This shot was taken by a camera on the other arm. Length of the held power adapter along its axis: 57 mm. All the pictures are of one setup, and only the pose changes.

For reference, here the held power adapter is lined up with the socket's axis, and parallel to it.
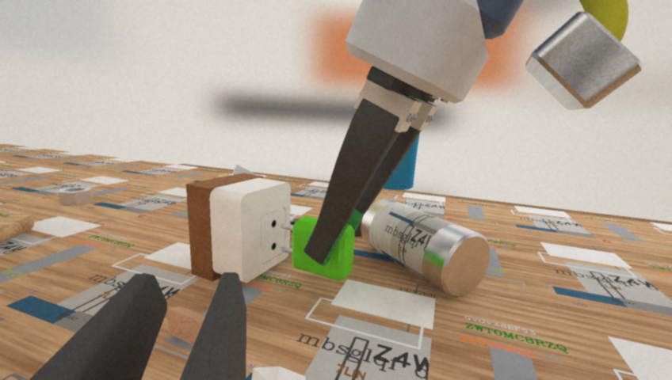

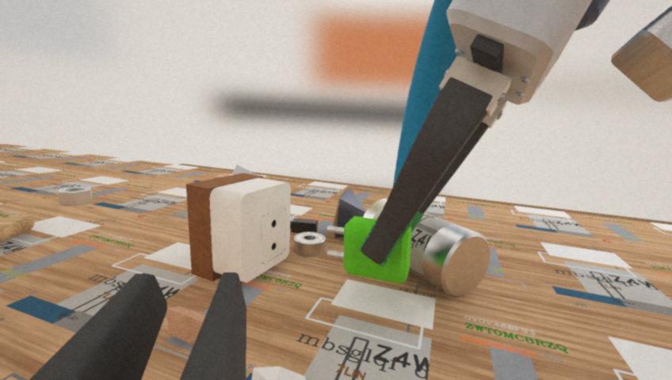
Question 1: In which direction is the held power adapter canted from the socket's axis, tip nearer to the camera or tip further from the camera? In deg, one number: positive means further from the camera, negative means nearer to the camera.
-4
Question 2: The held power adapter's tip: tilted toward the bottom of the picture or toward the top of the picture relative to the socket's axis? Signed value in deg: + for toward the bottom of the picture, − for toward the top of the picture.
+4
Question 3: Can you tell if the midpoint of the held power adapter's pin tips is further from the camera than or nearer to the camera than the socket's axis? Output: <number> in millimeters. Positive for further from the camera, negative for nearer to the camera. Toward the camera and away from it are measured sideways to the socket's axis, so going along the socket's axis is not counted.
-4
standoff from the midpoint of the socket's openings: 48 mm

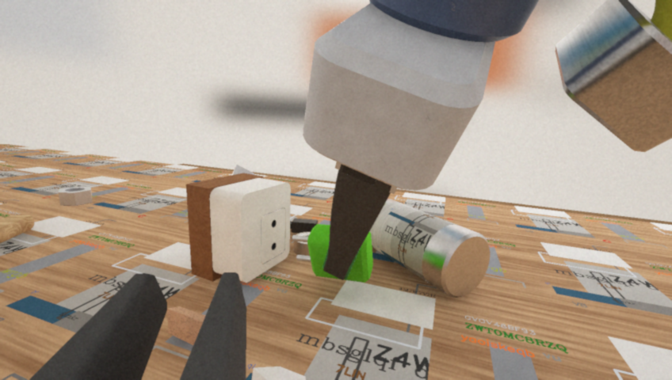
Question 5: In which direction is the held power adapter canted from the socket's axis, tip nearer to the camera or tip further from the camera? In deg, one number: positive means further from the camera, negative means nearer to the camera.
-7
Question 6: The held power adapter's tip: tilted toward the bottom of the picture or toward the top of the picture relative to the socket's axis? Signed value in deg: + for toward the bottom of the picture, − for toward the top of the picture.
+8
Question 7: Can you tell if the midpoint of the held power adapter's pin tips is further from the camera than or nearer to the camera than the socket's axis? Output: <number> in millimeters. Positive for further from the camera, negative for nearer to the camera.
-1
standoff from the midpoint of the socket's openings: 22 mm

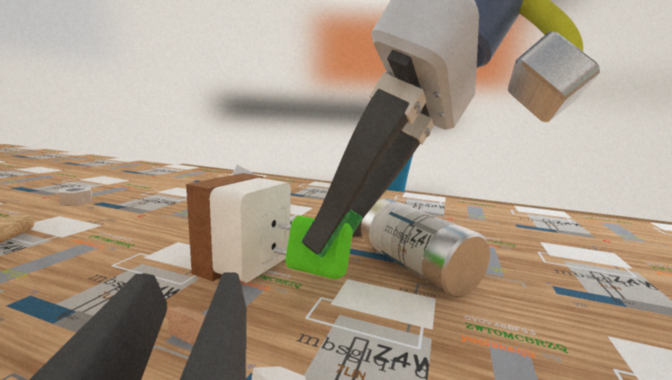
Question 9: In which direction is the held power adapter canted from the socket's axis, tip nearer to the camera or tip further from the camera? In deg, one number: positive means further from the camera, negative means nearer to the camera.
-2
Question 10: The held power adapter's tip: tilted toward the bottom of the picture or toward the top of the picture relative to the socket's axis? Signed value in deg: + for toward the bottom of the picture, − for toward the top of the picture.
+2
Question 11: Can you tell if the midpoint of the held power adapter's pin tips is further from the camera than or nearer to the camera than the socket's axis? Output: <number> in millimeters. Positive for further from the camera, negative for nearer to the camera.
-5
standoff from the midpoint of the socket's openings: 7 mm

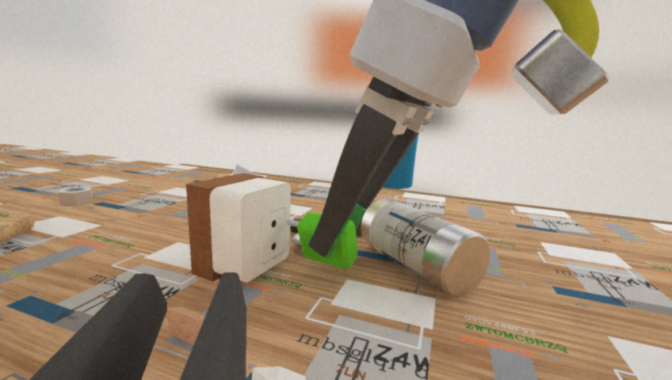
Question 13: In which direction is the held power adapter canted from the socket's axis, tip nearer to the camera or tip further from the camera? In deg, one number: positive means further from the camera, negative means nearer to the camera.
0
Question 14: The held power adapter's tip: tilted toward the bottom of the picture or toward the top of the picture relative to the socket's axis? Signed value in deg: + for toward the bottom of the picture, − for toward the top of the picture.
0
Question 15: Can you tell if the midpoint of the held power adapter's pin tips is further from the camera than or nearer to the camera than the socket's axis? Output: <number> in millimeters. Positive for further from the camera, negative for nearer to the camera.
+19
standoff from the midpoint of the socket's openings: 2 mm

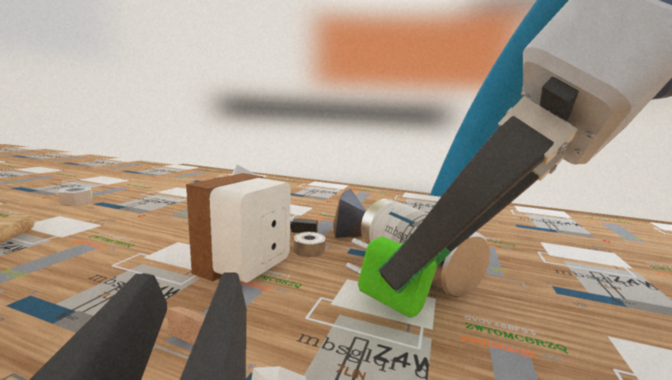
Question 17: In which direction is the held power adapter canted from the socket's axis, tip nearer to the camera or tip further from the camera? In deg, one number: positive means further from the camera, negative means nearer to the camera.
+4
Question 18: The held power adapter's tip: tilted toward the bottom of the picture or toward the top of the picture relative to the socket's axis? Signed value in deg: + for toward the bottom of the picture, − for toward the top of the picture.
-11
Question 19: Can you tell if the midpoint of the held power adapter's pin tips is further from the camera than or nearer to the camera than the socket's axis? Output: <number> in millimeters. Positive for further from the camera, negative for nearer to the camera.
+2
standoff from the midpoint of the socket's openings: 65 mm

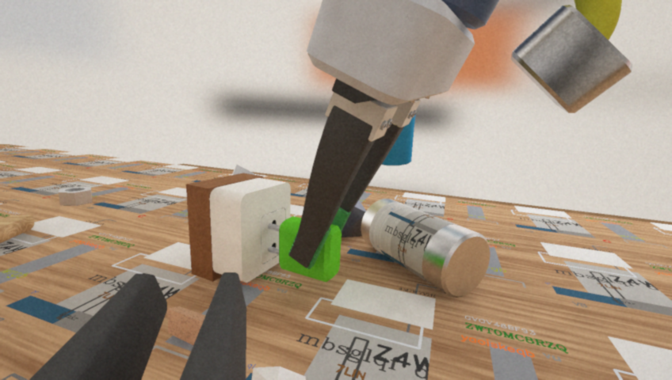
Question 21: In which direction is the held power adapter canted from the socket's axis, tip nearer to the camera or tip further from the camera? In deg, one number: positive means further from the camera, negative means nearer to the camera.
0
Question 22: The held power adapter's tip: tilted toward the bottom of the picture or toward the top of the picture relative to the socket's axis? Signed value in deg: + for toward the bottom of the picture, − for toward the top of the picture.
0
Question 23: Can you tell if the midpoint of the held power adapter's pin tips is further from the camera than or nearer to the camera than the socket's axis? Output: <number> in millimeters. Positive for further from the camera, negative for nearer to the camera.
-5
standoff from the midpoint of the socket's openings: 0 mm

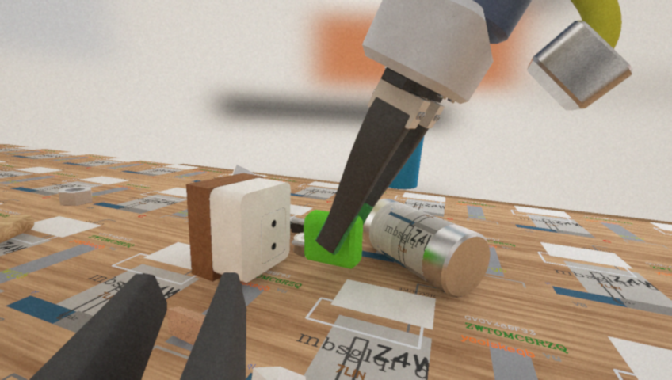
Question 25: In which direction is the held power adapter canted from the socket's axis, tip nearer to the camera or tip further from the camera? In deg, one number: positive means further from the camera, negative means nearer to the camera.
-1
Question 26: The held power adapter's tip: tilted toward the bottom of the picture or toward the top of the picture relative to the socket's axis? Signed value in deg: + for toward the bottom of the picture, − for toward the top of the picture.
+3
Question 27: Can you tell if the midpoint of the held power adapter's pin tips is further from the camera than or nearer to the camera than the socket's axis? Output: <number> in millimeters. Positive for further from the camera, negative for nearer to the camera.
+13
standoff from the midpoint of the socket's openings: 8 mm
